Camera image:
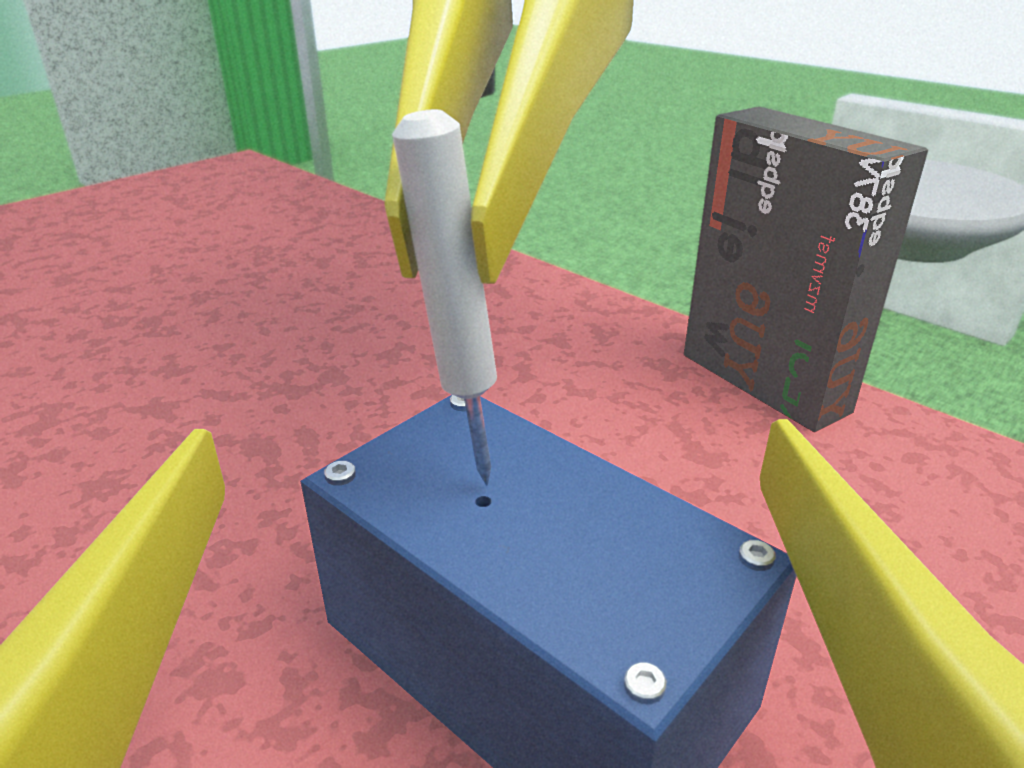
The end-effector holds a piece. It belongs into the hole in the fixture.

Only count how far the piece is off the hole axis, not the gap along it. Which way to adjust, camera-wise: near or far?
Near.

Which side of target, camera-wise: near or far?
Far.

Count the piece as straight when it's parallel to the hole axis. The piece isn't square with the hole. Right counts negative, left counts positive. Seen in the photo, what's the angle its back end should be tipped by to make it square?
-6°

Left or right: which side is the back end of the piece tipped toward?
Left

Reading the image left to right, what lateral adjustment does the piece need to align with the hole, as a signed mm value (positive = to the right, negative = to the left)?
-0.7 mm

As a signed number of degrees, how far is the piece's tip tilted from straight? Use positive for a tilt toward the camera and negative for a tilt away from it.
+2°

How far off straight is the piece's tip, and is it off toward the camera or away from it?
2°, toward the camera

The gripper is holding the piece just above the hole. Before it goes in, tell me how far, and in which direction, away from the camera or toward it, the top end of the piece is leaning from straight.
2 degrees, away from the camera
